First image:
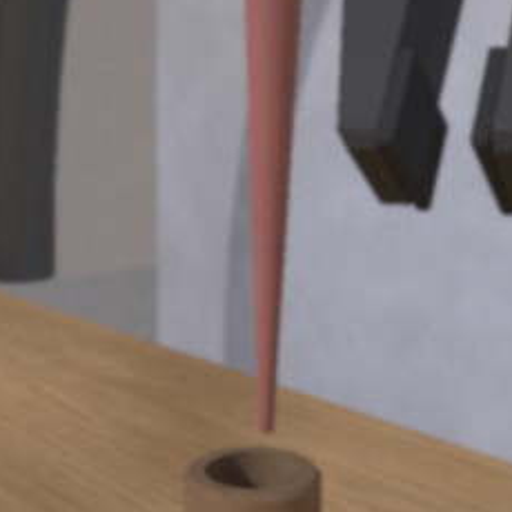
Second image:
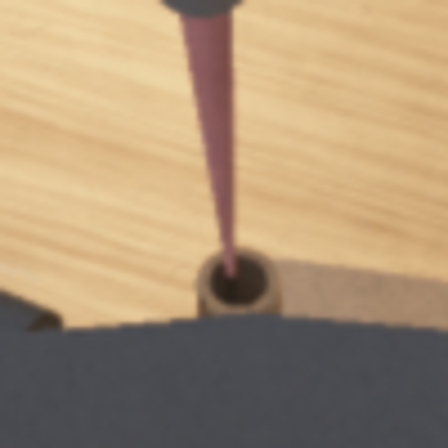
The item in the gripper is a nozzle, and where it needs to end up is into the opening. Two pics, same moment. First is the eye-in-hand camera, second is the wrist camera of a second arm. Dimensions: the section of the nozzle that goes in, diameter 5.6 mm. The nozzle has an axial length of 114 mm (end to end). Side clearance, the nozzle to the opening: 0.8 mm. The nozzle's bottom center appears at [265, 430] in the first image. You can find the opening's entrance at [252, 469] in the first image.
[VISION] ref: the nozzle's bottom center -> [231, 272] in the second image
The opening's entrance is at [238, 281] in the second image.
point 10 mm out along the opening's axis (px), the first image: [253, 340]
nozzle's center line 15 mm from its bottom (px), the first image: [269, 236]
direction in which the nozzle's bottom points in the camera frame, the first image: [-0.02, 0.99, 0.13]
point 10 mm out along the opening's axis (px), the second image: [237, 237]
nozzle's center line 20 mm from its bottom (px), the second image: [221, 170]
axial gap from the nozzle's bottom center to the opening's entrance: 3 mm
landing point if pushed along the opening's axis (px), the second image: [231, 285]
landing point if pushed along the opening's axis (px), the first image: [265, 469]
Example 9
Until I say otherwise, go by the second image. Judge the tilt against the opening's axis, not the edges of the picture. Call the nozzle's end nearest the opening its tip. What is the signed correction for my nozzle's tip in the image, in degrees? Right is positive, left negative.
-2°
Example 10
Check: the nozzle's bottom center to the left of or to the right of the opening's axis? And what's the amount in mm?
1 mm left
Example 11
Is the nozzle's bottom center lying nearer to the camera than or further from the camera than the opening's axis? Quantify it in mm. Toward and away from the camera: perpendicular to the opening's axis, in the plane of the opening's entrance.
0 mm
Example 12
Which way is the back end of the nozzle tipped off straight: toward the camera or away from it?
The back end is tipped away from the camera.
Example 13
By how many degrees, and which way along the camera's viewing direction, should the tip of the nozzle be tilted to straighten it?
3° away from the camera
